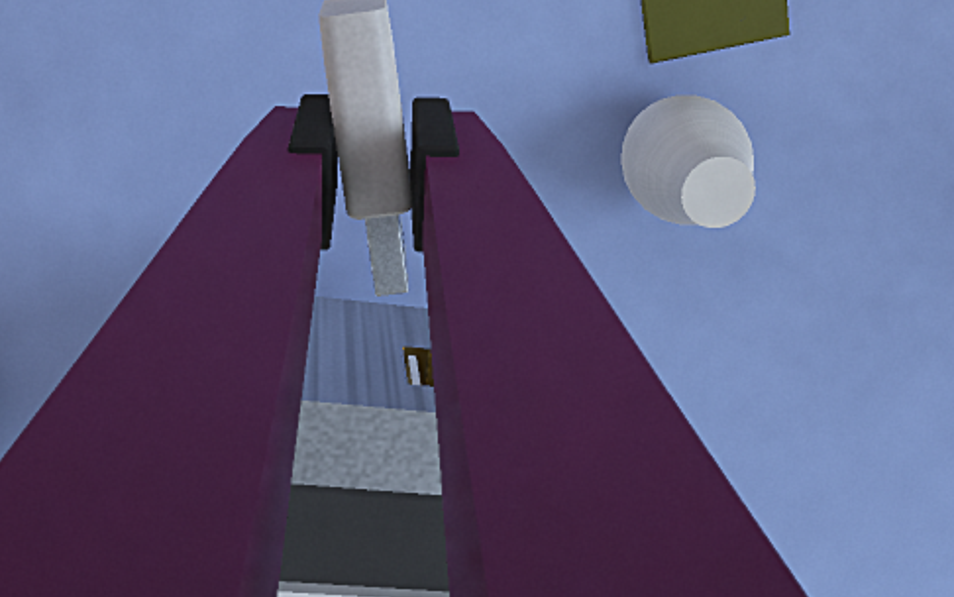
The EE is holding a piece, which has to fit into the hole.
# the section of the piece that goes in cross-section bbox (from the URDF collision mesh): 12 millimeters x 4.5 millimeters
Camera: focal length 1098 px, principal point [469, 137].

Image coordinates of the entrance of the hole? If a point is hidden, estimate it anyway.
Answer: [420, 366]

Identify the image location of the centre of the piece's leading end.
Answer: [392, 278]

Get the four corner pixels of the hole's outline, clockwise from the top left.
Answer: [402, 346], [432, 349], [439, 387], [407, 384]

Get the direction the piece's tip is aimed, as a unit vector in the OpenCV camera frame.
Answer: [0.11, 0.96, 0.26]

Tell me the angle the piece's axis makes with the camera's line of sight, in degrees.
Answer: 68°

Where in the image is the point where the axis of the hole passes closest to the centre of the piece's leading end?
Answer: [446, 226]

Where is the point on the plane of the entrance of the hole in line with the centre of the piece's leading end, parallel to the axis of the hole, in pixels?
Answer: [364, 436]

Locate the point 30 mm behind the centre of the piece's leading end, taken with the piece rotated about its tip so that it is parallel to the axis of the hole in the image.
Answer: [428, 71]

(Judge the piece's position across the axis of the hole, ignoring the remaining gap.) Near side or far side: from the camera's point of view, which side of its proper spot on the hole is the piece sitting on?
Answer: Near side

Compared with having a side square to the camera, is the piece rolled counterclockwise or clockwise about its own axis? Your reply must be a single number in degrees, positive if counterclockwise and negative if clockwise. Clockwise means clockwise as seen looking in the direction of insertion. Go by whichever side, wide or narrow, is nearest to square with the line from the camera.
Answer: -2

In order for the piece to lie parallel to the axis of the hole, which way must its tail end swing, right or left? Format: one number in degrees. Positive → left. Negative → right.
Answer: -17

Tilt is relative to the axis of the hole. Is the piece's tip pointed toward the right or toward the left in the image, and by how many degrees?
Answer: Toward the right, 17°
